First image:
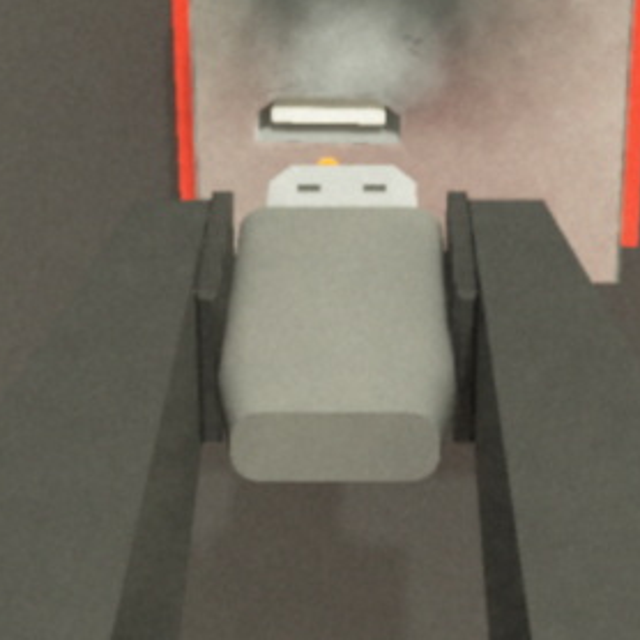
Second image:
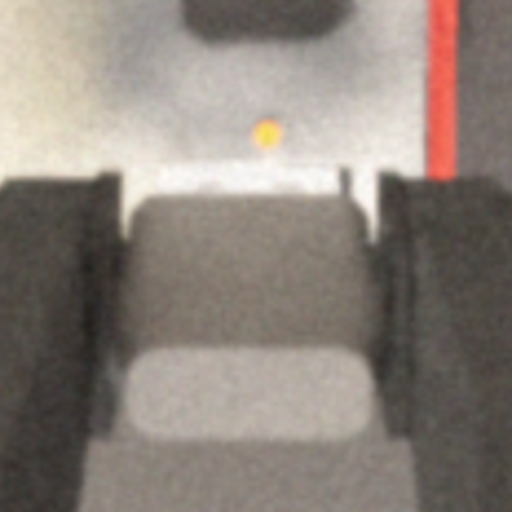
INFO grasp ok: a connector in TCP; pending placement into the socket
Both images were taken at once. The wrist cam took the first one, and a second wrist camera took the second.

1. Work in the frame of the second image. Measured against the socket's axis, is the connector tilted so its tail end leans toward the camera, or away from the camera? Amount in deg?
Away, 1 degree
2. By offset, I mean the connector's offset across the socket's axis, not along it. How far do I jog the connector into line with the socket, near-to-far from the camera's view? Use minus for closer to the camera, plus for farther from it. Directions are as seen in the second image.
+3 mm
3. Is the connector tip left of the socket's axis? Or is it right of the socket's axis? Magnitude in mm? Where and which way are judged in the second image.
Left, 2 mm
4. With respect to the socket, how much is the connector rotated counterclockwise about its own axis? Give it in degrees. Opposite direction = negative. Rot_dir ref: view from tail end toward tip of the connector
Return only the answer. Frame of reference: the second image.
0
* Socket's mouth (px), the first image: (327, 120)
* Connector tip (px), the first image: (342, 185)
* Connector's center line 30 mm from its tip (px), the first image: (336, 392)
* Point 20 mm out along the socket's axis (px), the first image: (314, 239)
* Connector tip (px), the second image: (249, 193)
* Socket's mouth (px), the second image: (267, 195)
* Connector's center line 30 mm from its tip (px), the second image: (249, 352)
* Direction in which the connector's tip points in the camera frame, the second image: [0.00, -0.17, 0.99]
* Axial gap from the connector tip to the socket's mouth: 7 mm
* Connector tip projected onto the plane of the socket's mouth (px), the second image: (246, 165)
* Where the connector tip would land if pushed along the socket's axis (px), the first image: (346, 143)
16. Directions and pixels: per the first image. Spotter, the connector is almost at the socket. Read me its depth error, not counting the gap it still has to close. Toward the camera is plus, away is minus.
-2 mm
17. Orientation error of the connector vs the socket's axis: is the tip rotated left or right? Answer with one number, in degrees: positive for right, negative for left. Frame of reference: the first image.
-2
